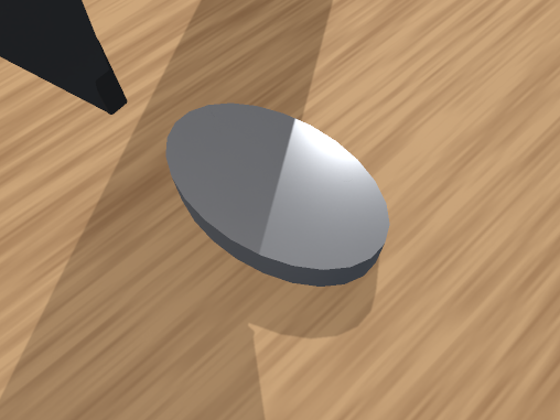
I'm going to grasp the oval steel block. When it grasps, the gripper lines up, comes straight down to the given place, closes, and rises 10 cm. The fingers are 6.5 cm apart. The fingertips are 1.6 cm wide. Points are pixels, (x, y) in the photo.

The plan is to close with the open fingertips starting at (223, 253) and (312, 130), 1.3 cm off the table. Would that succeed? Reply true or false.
true
